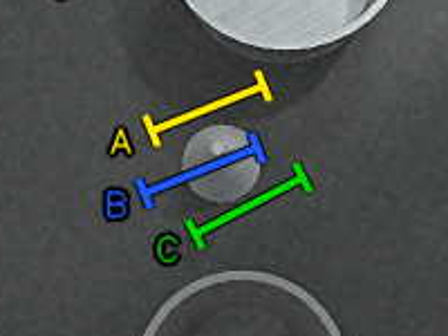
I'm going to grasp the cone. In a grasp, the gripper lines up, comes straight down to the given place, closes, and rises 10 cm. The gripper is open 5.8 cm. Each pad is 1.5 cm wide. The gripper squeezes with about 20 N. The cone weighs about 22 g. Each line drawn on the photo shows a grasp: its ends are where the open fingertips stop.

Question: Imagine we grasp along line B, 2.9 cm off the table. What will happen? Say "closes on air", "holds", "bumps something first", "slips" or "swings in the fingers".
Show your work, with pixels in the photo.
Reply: Open fingertips: (144, 193) and (257, 147)
Way in: clear.
The fingers overlap it by 2.1 cm from their tips.
Width at the pads: 1.9 cm
Once gripped, the pads press on it about 20° from head-on.
Weight: about 22 g
Center of mass: (220, 159), 0.3 cm horizontally from the middle of where it's gripped
The pads can hold that.
Answer: holds
